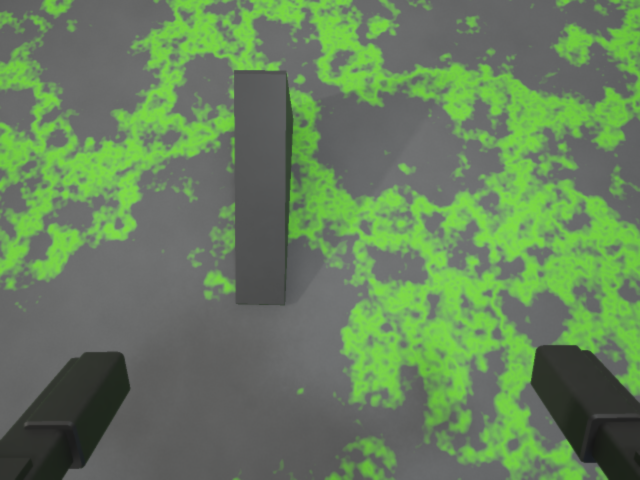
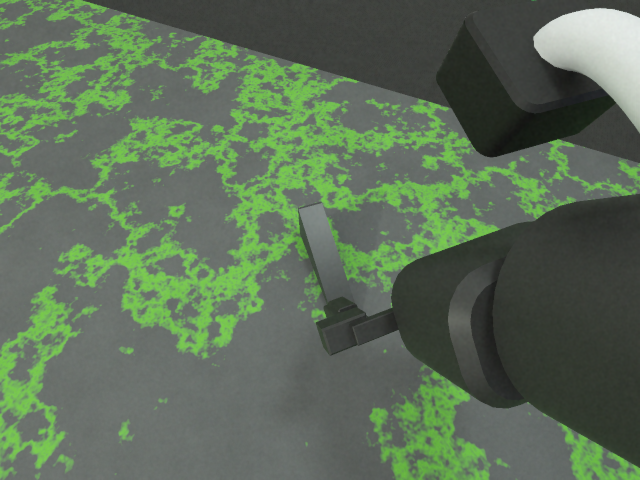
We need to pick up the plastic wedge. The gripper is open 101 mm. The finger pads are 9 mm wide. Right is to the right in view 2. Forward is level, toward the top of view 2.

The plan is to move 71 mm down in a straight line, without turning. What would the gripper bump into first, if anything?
Nothing
